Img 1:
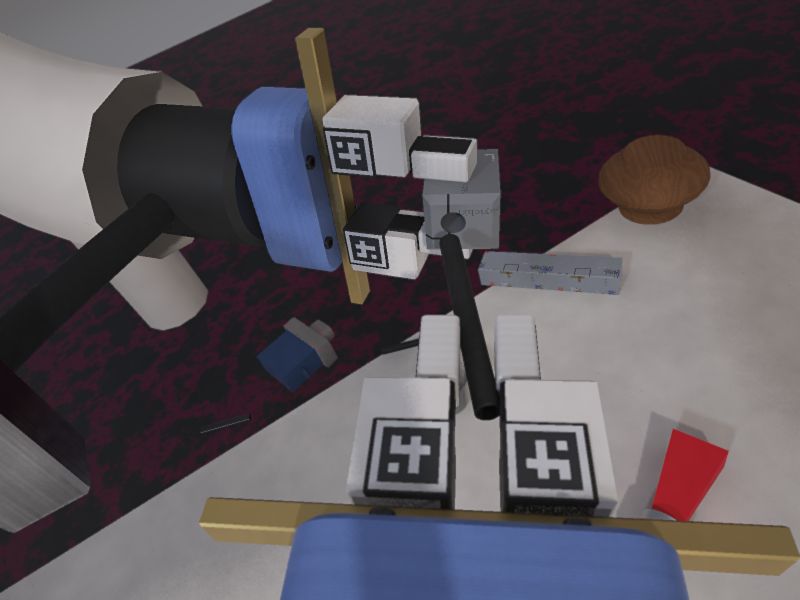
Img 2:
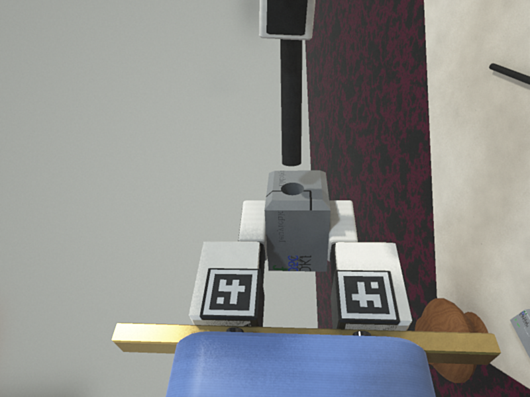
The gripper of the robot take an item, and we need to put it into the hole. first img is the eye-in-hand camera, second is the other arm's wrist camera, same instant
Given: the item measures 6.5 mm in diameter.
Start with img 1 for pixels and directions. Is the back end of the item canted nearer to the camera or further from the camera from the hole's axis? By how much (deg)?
0°

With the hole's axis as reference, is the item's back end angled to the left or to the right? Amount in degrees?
10° right

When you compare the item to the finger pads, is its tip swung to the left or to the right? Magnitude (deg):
10° left
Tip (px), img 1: (449, 242)
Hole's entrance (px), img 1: (453, 222)
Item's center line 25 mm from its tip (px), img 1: (461, 295)
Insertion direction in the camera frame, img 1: [0.10, -0.68, 0.73]
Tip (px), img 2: (291, 163)
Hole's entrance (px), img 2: (292, 188)
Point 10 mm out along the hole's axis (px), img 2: (292, 164)
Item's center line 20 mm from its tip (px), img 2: (291, 102)
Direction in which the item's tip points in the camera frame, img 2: [0.03, 0.91, 0.42]
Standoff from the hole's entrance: 10.9 mm
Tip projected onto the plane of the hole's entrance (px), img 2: (291, 190)
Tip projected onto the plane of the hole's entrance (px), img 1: (450, 222)

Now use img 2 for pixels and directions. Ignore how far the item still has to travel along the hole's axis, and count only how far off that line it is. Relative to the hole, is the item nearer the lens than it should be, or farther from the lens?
Nearer

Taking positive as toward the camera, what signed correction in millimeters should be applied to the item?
-0.8 mm
